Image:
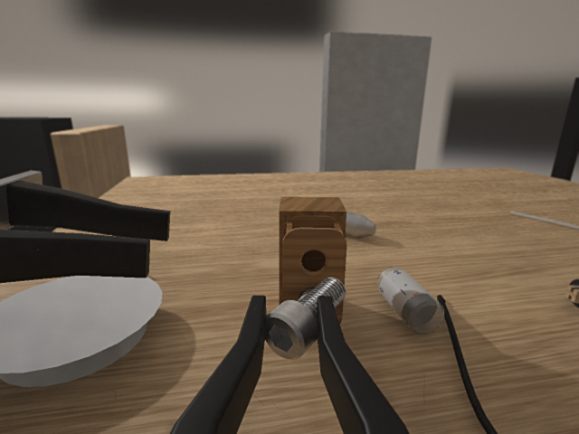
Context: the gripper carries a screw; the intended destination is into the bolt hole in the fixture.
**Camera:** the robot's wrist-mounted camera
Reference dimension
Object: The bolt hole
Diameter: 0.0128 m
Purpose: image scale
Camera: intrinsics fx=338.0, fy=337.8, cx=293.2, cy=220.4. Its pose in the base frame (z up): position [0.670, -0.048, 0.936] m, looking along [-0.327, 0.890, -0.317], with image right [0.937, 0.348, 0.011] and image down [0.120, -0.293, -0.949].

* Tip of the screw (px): [334, 289]
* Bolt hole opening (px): [313, 262]
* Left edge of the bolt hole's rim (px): [301, 264]
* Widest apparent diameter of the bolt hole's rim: 25 px
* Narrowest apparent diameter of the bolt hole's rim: 22 px
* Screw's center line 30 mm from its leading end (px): [296, 324]
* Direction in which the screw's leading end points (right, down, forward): [0.57, -0.28, 0.77]
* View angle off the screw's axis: 40 degrees
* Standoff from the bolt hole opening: 26.9 mm
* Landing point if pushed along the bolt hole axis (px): [328, 262]

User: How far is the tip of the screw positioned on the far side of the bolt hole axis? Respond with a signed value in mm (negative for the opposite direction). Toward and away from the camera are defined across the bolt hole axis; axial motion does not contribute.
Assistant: 1.7

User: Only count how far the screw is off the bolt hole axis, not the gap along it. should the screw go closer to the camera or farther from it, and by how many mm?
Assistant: closer to the camera, 1.7 mm

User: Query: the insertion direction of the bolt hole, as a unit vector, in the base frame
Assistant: [-0.35, 0.94, 0.00]

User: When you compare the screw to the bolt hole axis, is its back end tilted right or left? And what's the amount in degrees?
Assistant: Left, 34 degrees

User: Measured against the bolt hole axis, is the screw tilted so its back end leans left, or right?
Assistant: Left

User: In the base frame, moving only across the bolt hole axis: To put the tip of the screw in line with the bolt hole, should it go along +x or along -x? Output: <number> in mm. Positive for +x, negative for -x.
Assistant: -7.2

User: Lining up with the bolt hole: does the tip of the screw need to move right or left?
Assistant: Left

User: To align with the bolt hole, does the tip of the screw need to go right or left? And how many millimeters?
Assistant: Left, 7.5 mm

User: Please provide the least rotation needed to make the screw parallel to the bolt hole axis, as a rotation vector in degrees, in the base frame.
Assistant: [-2, -1, 35]
